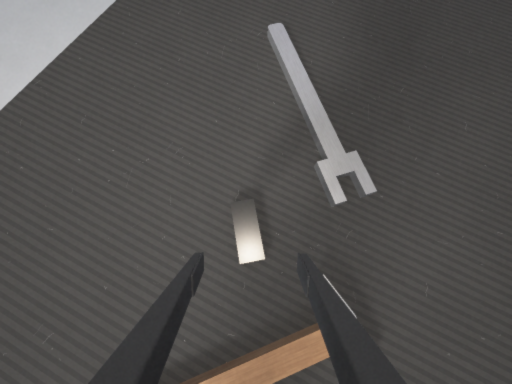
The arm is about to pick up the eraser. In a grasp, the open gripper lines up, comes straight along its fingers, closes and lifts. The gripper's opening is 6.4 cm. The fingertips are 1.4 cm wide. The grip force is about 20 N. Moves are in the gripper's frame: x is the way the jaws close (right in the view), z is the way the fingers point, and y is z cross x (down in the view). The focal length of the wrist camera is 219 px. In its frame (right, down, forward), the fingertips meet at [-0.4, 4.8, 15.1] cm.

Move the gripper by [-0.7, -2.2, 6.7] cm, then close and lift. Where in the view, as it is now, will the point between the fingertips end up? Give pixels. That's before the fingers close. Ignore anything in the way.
[244, 203]

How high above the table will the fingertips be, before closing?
2.3 cm

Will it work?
No.
